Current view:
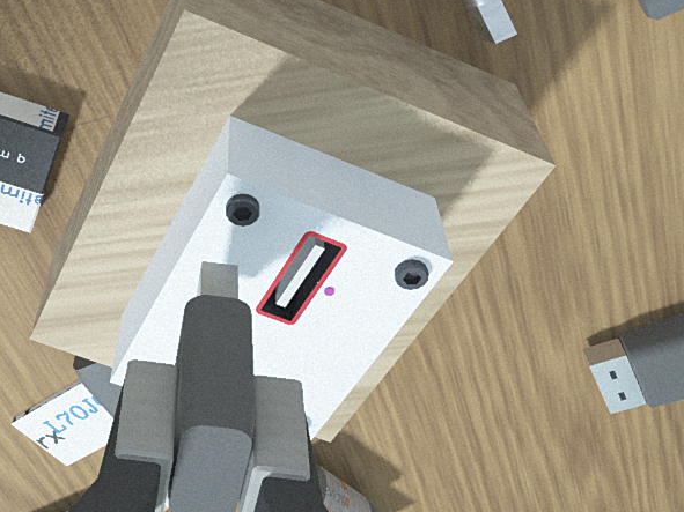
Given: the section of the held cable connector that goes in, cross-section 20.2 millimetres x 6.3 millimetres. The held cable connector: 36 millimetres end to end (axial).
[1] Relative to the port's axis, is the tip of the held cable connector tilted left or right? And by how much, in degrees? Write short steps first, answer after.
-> Tip at (211, 306)
30 mm back along its center line: (209, 444)
If it were straight, that would be at (204, 446)
The difference has a component of 5.4 px right
At about 6.76 px/mm, that's 5.4 / 6.76 = 0.8 mm
Its rear end leans asin(0.8 / 30) = 2° that way, so its tip points left
Answer: 2° left
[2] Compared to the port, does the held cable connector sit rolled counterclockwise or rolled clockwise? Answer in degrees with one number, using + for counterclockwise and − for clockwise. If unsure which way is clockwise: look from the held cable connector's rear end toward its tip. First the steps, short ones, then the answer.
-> Across its tip, its midline runs from (194, 304) to (229, 308)
Matched to the port, that would run from (195, 300) to (228, 311)
So it's rolled about 16° counterclockwise
Answer: 16
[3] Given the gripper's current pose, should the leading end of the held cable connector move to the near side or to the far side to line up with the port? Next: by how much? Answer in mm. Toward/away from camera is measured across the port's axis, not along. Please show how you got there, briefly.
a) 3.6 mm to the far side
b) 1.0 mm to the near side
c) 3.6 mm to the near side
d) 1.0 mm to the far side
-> Tip at (211, 306), port at (300, 279)
Gap along the axis ≈ 11.1 mm
Pushed straight in, it lands at (214, 264)
Its miss has a component of 14.7 px to the near side
Scale that way ≈ 4.08 px/mm
Offset = 14.7 / 4.08 = 3.6 mm
Answer: a
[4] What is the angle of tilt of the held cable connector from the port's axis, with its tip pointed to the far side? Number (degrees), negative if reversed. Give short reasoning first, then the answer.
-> Tip at (211, 306)
30 mm back along its center line: (209, 444)
If it were straight, that would be at (204, 446)
The difference has a component of 2.1 px to the near side
At about 4.45 px/mm, that's 2.1 / 4.45 = 0.5 mm
Its rear end leans asin(0.5 / 30) = 1° that way, so its tip points to the far side
Answer: 1
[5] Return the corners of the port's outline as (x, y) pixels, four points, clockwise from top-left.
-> (309, 235), (342, 247), (291, 321), (259, 310)
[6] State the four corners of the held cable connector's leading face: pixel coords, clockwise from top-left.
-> (201, 259), (238, 264), (221, 349), (186, 345)
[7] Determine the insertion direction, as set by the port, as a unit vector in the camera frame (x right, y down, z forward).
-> [0.06, -0.54, 0.84]
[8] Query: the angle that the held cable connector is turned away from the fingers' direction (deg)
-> 1
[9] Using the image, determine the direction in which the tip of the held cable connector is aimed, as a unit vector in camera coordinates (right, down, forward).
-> [0.04, -0.53, 0.85]
